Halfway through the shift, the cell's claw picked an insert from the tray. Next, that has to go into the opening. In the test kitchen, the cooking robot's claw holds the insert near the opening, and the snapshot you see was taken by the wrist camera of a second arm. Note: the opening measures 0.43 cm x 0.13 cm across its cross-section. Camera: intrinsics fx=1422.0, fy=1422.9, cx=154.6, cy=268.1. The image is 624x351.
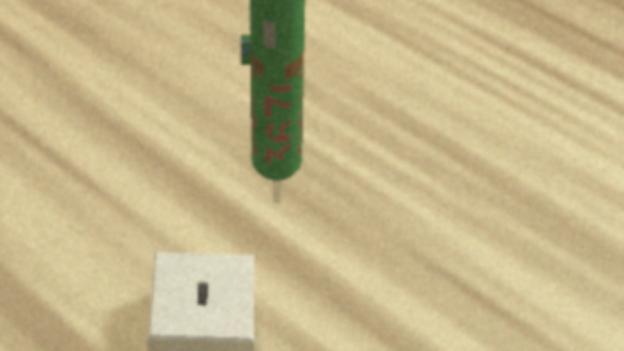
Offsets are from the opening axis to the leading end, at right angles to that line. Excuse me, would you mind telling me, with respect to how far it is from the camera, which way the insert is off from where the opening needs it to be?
Too near the camera

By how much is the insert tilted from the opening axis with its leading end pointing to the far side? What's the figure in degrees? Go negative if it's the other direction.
-1

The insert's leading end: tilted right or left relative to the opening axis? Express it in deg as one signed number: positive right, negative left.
3

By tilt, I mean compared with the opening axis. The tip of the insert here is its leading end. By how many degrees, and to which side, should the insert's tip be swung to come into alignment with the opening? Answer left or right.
3 degrees, left

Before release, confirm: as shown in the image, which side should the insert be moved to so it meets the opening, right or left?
Left
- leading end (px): (276, 192)
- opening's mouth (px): (202, 293)
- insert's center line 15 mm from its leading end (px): (277, 87)
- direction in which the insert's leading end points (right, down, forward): [0.05, 0.75, 0.66]
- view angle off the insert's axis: 52°
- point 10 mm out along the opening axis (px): (204, 234)
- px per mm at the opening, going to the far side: 5.3
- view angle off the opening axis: 47°
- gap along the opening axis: 18.3 mm
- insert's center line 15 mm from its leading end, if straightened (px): (283, 88)
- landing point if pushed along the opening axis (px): (268, 304)
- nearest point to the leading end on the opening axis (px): (205, 182)
